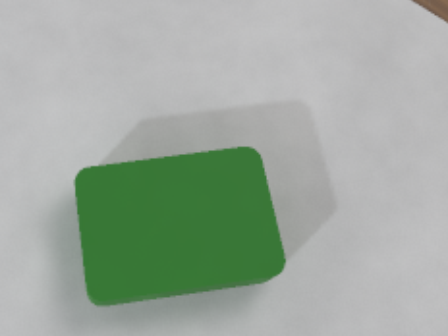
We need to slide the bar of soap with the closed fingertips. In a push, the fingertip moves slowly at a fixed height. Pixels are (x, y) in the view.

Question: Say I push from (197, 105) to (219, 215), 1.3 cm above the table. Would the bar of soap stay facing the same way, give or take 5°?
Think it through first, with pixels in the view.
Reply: In the view, it goes mostly down.
The center of mass is at (174, 225).
The push's line passes right of the center of mass.
Pushing down, right of the center of mass, turns it clockwise.
Answer: No.
